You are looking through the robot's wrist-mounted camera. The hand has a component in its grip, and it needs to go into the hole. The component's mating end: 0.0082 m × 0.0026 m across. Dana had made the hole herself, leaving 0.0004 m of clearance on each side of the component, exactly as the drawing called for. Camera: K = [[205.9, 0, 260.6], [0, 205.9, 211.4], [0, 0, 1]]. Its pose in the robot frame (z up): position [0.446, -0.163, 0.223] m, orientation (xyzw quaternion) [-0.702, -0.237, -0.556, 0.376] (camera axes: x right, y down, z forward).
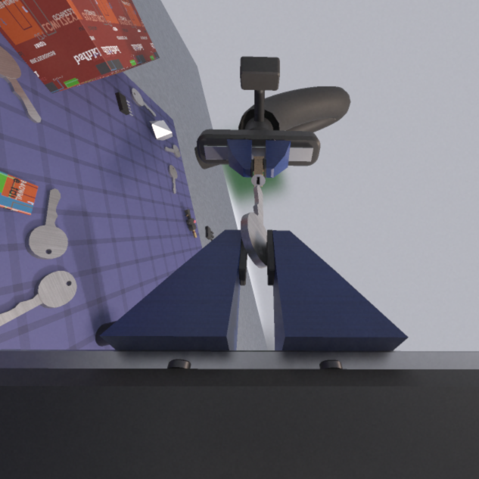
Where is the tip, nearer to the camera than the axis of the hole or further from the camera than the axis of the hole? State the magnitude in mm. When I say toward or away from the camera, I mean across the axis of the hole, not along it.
Nearer, 32.7 mm
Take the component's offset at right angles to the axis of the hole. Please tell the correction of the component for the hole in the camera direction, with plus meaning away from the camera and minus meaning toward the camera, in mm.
+32.7 mm
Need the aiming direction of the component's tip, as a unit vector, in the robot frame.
[0.00, 1.00, 0.08]
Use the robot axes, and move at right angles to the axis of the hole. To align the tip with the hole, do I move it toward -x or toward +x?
+x
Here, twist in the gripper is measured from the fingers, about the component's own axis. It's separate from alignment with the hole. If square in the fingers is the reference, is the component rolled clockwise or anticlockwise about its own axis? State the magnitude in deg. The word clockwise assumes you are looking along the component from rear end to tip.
Unclear from this view: somewhere between 21° anticlockwise and 54° anticlockwise. A closer look or another angle would help.
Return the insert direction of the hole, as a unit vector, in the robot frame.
[0.00, 1.00, 0.08]
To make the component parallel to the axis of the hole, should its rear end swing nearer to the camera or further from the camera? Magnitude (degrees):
0°
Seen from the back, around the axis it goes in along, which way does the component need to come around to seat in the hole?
Clockwise
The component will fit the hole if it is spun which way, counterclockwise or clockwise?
clockwise
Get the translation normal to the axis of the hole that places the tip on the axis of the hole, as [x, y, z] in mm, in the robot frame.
[31.3, 0.8, -9.4]
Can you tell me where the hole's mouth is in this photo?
[258, 180]
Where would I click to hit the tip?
[258, 187]
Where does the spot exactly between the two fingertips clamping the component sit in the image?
[257, 237]
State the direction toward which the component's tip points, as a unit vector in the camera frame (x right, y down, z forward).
[0.00, -0.62, 0.78]
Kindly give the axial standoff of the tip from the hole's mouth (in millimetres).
65.9 mm
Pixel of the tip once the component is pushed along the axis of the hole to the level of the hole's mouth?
[258, 148]
